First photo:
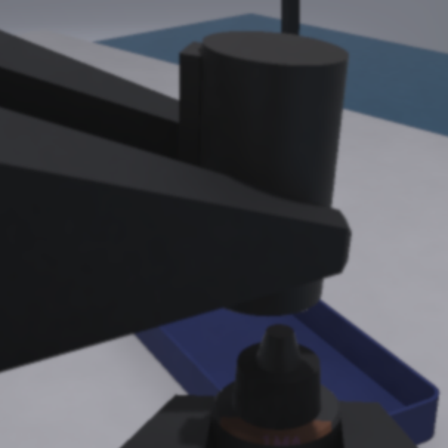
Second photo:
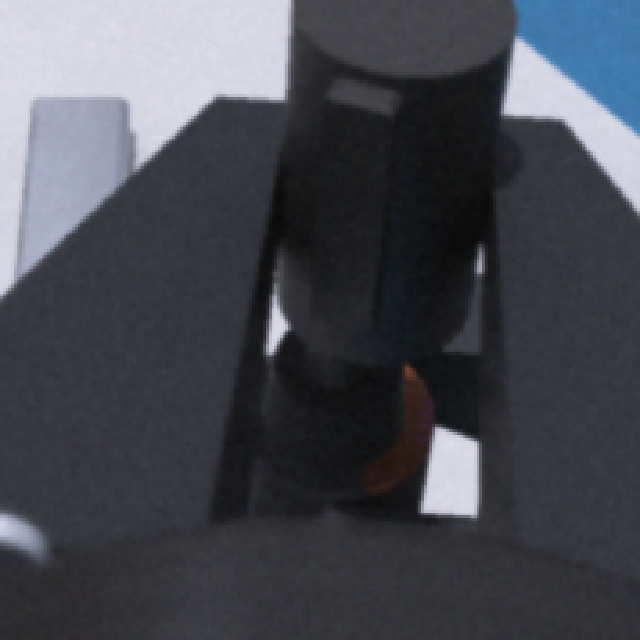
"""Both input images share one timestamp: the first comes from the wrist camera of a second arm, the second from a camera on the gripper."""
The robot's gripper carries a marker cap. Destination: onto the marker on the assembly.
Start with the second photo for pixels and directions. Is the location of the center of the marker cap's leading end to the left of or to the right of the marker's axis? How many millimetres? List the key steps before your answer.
Leading end at [373, 295], marker at [343, 325]
Gap along the axis ≈ 7.8 mm
Pushed straight on, it lands at [366, 354]
Its miss has a component of 26.8 px right
Scale that way ≈ 11.19 px/mm
Offset = 26.8 / 11.19 = 2.4 mm
So: 2.4 mm right
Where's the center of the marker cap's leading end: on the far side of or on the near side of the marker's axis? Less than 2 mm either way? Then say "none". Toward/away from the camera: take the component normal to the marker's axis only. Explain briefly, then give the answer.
The second photo: leading end at [373, 295], marker at [343, 325]
The first photo: leading end at [260, 288], marker at [279, 330]
Let g be the gap along the axis, d the offset away from the second photo's camera, and s the offset to the right in the second photo
s ≈ 2.4 mm
In the second photo it looks 2.8 mm out along the axis: 0.66 g + 0.75 d - 0.01 s = 2.8
In the first photo it looks -2.9 mm across the axis (right is positive): 1.0 d + 0.08 s = -2.9
Solving: g = 7.8 mm, d = -3.1 mm
So: near side
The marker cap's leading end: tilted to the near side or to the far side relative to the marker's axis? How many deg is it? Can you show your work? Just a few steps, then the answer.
Leading end at [373, 295]
30 mm back along its center line: [405, 7]
If it were straight, that would be at [406, 17]
The difference has a component of 10.5 px to the far side
At about 8.34 px/mm, that's 10.5 / 8.34 = 1.3 mm
Its tail end leans asin(1.3 / 30) = 2° that way, so its leading end points to the near side
So: 2 degrees to the near side
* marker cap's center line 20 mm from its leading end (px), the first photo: [270, 136]
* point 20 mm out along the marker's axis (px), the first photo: [285, 193]
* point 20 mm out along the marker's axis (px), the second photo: [359, 163]
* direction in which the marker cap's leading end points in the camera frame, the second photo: [-0.10, 0.76, 0.65]
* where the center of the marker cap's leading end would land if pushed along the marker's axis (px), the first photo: [258, 339]
